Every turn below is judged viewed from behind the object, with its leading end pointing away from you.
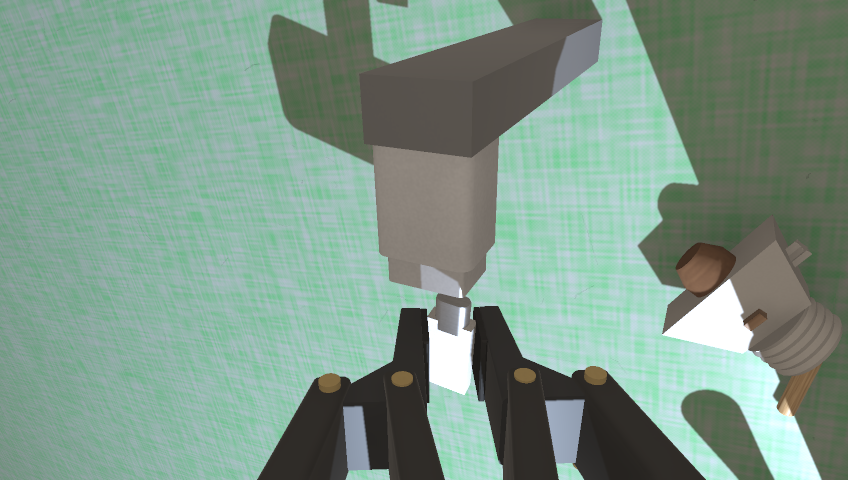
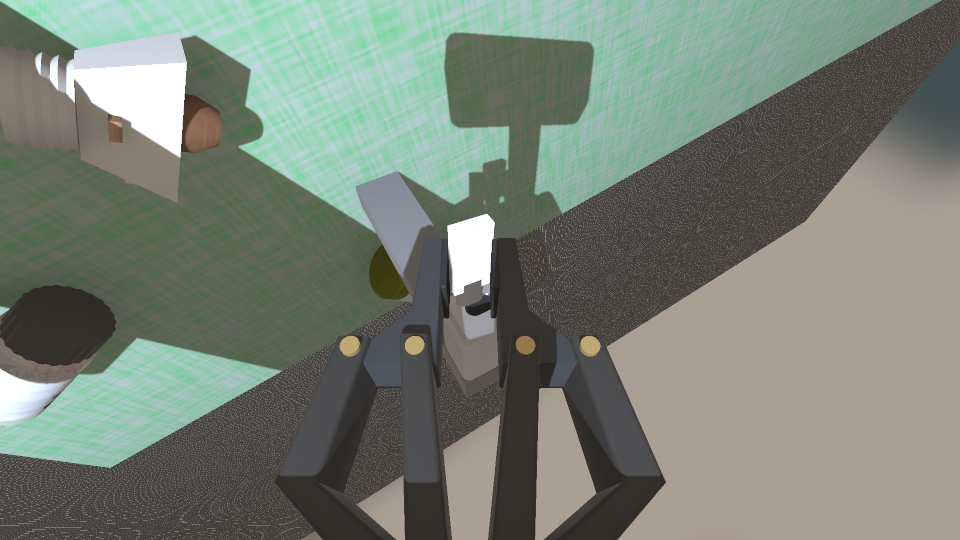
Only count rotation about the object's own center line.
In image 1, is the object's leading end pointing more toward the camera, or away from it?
toward
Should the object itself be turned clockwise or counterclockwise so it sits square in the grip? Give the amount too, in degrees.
clockwise, 28°
